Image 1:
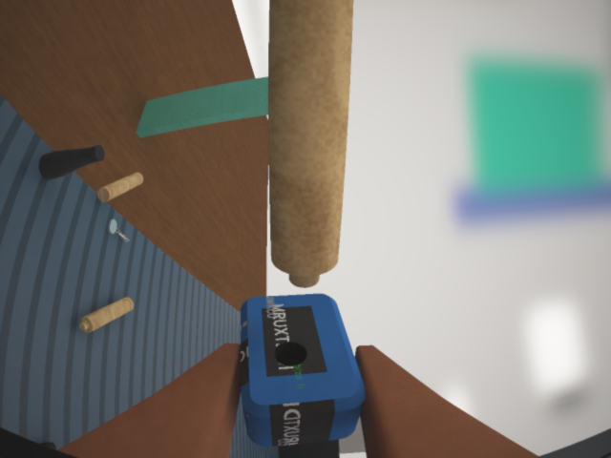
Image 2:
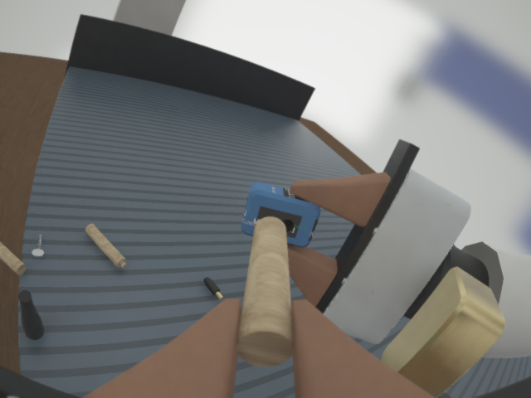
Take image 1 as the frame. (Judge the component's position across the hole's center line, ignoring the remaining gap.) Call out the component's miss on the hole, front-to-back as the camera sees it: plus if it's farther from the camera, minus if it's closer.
+11 mm
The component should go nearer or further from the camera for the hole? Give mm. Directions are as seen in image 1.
Nearer, 11 mm.
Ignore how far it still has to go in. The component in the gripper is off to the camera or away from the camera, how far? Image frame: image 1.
Away from the camera, 11 mm.
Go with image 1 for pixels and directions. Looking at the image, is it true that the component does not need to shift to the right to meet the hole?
Yes
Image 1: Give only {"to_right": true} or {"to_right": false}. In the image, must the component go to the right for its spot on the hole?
{"to_right": false}
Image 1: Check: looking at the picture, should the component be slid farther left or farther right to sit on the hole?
Farther left
